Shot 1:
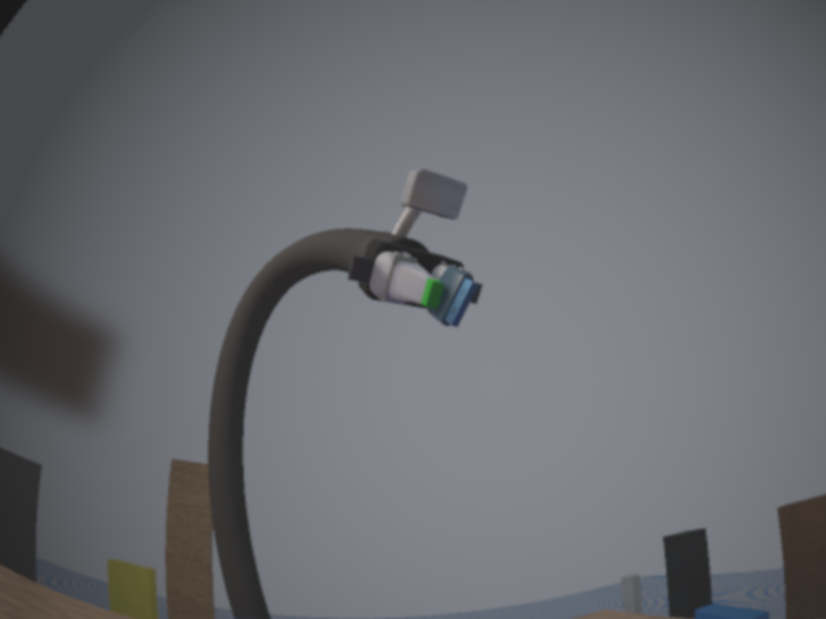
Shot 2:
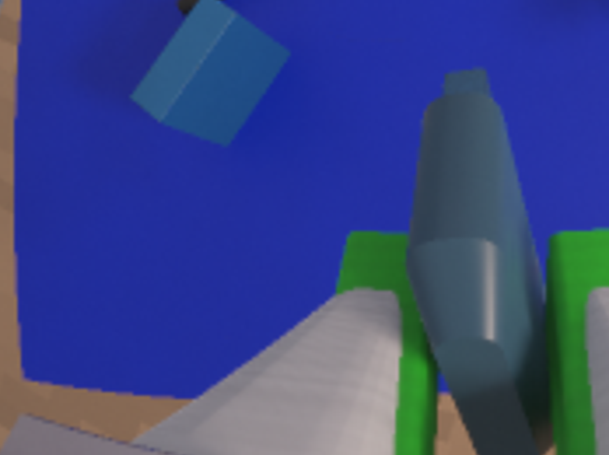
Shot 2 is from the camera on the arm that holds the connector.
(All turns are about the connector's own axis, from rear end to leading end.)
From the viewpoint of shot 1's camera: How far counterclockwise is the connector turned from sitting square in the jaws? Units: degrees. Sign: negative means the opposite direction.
-10
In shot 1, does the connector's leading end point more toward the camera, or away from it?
toward
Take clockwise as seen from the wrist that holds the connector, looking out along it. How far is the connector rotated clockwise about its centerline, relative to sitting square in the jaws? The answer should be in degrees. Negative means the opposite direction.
-10
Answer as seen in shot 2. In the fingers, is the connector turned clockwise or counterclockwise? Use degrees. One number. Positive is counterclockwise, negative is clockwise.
10
